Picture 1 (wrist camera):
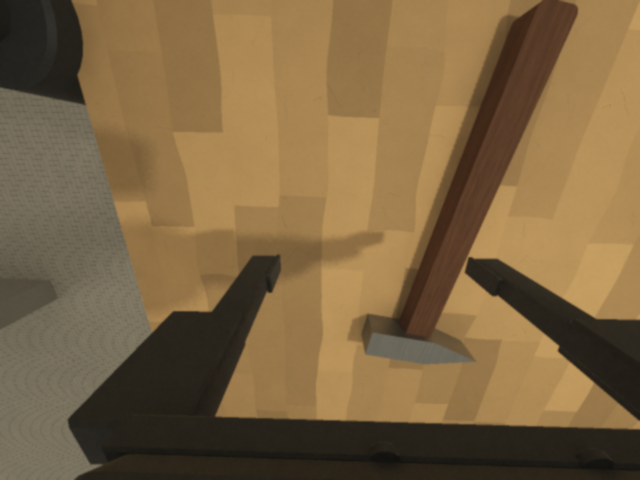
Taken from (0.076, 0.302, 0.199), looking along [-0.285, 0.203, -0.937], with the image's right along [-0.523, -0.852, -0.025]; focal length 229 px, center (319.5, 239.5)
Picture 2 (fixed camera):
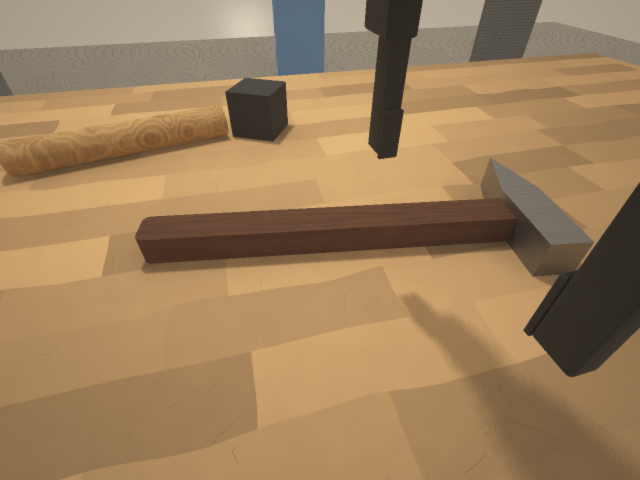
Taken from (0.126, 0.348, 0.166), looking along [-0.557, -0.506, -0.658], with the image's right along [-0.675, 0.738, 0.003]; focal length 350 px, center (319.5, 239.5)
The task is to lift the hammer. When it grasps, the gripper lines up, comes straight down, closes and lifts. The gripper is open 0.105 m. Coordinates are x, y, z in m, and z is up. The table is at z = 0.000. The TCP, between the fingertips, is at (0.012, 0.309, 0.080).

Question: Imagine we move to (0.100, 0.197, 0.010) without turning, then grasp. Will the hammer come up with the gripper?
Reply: No

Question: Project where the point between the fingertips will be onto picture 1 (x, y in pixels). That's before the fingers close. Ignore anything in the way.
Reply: (445, 30)

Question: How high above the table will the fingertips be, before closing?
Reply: 0.010 m
